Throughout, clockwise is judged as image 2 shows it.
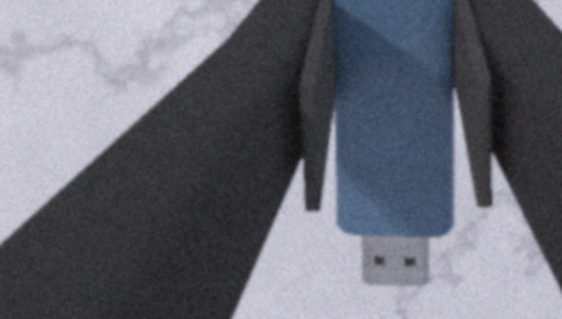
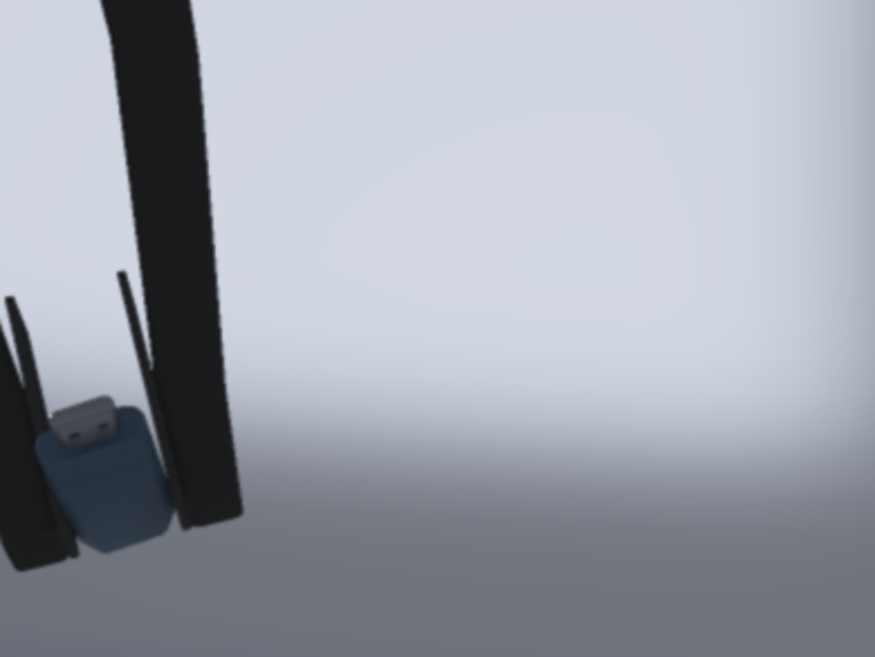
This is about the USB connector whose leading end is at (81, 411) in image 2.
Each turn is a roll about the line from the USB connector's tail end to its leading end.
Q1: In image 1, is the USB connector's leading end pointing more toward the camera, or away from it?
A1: away
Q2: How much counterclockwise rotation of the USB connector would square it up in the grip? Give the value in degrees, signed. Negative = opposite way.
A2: -5
